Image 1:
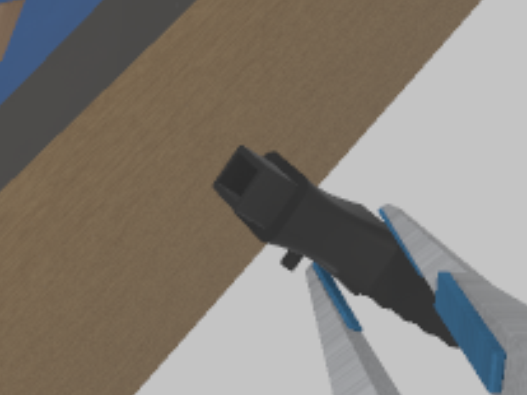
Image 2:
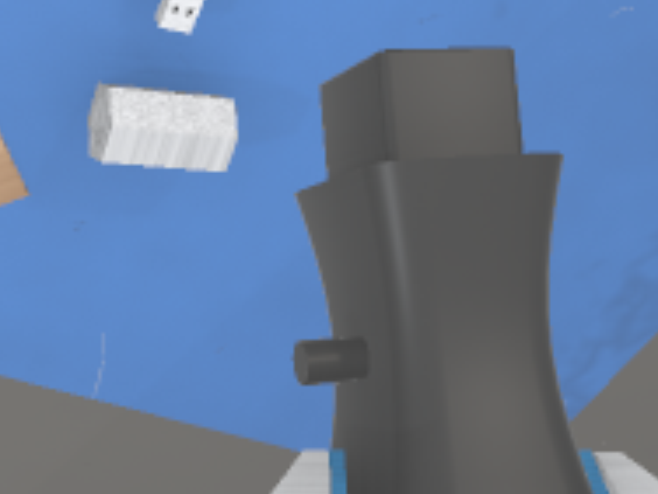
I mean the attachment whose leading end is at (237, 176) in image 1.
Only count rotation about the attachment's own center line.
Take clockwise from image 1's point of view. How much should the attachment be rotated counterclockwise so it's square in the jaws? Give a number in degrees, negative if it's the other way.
-18

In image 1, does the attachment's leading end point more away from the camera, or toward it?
Toward

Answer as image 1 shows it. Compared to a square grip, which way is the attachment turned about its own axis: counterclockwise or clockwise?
Counterclockwise

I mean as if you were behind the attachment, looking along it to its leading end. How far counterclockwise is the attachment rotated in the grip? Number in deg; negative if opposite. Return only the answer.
-18
